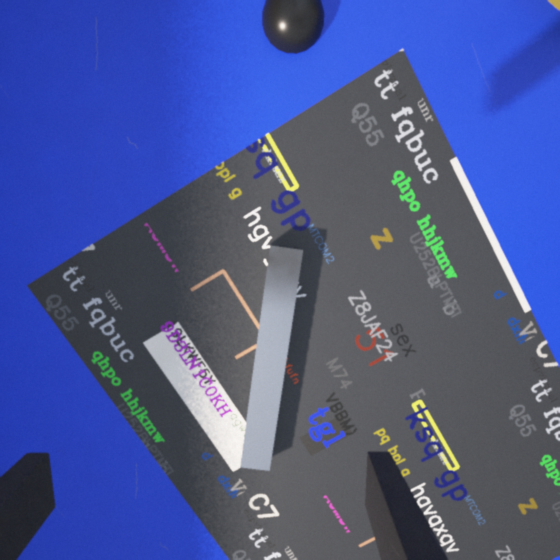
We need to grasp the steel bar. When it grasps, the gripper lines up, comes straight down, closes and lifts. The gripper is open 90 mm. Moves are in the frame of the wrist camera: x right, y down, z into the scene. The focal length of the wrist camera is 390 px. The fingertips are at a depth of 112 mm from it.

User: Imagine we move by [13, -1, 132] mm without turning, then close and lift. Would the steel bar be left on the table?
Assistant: Yes.

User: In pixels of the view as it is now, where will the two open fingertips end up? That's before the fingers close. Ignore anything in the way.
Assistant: [197, 370] and [341, 370]

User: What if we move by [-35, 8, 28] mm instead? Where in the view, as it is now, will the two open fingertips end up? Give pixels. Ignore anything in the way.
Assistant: [0, 462] and [252, 461]

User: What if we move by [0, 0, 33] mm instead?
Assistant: [104, 434] and [346, 433]

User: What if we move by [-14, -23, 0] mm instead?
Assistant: [2, 401] and [316, 400]

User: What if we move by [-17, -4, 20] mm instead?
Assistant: [34, 439] and [302, 438]

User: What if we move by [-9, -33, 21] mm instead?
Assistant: [61, 350] and [325, 349]
